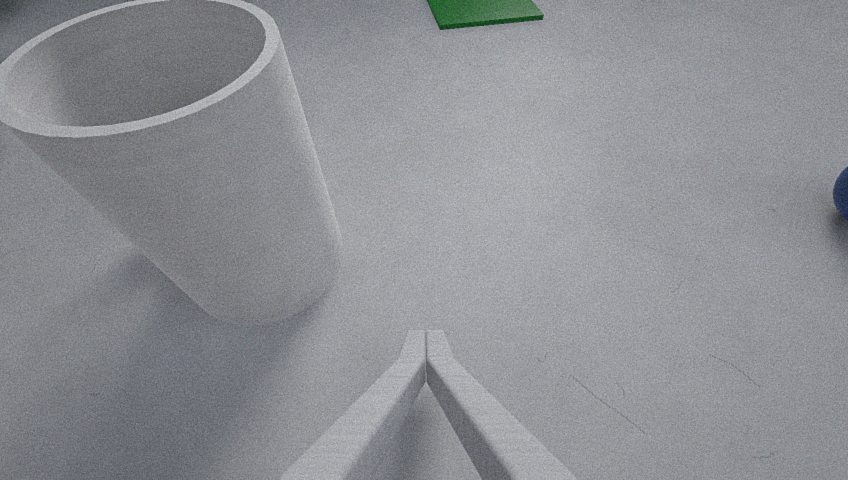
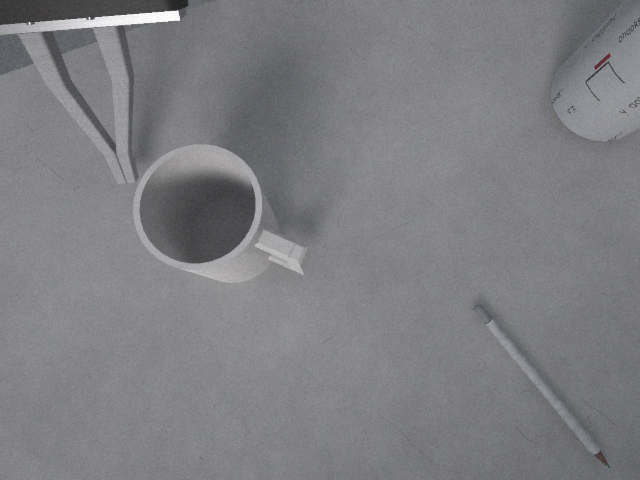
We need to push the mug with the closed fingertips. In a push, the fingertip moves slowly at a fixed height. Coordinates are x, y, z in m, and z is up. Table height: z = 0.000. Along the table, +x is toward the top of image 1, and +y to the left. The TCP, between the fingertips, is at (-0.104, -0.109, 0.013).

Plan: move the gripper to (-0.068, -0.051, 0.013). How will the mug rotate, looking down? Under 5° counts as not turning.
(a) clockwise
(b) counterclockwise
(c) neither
c

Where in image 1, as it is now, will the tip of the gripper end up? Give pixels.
(288, 258)

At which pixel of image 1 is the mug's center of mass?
(218, 187)

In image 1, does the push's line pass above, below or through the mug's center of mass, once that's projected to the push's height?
Through it
